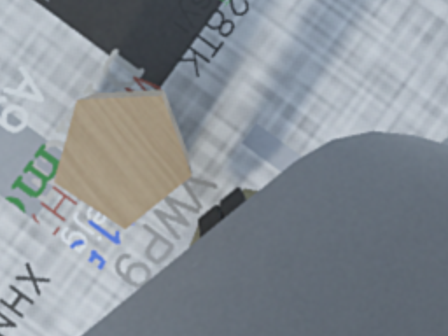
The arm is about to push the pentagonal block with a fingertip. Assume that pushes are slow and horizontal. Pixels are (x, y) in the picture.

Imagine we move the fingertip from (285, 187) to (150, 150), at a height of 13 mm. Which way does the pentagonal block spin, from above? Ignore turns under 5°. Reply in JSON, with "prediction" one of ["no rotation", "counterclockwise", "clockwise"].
{"prediction": "no rotation"}
